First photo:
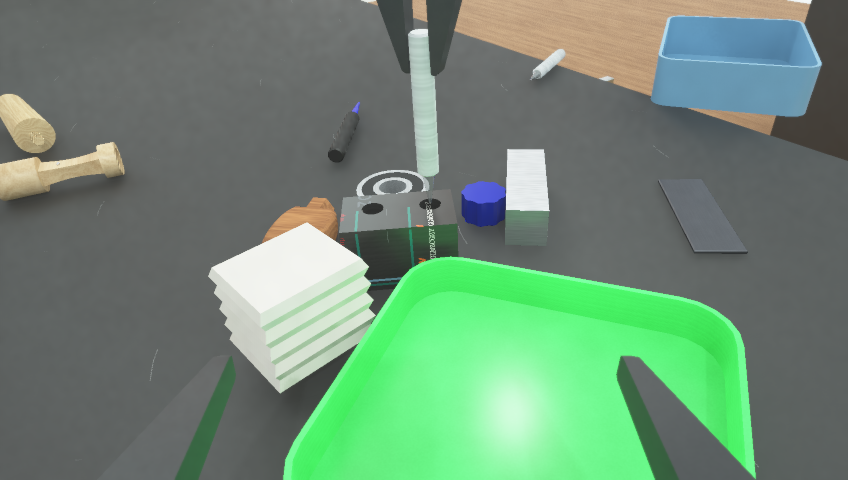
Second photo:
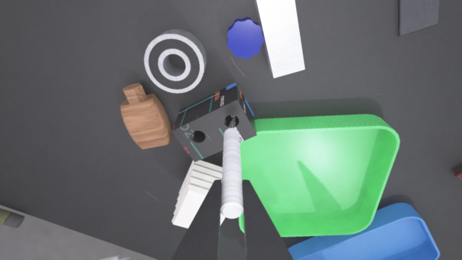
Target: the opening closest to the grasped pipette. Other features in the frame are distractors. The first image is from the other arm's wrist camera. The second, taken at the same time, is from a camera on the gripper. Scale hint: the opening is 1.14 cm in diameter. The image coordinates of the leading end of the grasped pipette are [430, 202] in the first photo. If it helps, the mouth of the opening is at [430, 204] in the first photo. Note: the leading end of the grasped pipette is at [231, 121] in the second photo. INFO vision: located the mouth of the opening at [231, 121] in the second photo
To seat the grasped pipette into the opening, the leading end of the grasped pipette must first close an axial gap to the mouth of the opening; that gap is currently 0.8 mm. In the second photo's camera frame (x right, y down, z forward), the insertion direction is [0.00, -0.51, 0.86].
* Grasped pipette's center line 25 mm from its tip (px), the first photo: [427, 158]
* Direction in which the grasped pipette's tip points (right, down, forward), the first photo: [0.06, 0.82, 0.56]
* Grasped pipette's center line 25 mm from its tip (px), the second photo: [231, 139]
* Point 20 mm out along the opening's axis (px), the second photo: [231, 135]
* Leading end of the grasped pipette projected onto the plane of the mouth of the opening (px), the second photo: [231, 121]
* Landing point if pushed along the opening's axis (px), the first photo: [430, 204]
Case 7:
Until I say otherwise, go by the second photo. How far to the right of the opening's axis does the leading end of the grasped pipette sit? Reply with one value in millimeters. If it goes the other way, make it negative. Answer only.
0.0
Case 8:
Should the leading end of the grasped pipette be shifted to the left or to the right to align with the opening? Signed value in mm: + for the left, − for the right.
0.0
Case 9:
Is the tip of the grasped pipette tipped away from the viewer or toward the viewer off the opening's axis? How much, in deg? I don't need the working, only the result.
0.0°
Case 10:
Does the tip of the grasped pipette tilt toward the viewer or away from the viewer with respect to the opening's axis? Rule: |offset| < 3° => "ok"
ok
